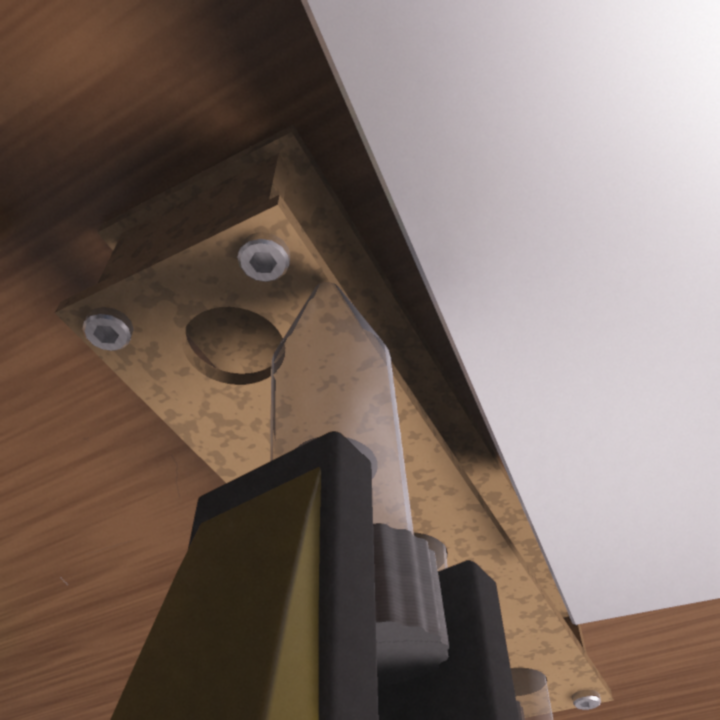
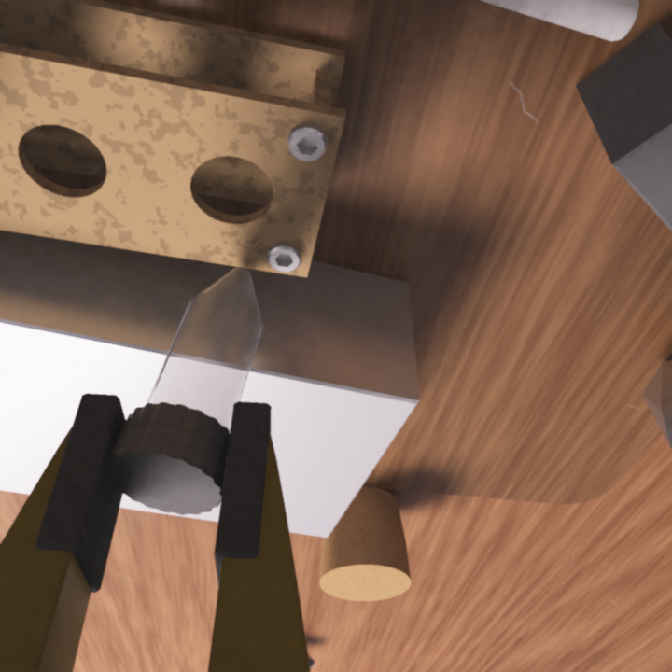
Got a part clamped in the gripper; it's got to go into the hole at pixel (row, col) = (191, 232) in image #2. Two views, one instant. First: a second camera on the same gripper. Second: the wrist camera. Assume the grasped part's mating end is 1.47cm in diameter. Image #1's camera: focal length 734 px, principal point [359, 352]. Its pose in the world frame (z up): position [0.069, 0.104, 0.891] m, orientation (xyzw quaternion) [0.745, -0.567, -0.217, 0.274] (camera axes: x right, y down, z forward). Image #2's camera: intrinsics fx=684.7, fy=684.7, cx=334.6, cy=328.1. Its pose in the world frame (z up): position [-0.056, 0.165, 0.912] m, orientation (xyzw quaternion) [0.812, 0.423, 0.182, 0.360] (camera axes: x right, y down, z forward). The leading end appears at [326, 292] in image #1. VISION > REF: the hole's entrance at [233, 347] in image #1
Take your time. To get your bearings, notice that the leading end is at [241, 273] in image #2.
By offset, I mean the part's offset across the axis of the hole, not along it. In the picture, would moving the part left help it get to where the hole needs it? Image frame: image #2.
Yes
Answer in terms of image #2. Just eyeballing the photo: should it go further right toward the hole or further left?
It should go further left.
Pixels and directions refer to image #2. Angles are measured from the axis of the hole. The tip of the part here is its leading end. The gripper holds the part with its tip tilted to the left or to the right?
The tip is tilted to the right.
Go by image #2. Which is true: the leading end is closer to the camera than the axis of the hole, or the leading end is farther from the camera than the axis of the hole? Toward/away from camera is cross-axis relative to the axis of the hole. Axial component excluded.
farther
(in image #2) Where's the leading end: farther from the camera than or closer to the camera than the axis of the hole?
farther
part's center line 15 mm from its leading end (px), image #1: [331, 376]
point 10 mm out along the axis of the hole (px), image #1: [223, 394]
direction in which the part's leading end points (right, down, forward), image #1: [-0.07, -0.74, 0.67]
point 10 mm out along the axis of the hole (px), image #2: [225, 226]
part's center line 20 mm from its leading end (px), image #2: [215, 346]
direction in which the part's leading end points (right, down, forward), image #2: [0.15, -0.72, 0.68]
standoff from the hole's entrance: 2 mm
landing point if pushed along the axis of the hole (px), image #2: [242, 266]
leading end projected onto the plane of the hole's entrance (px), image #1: [327, 282]
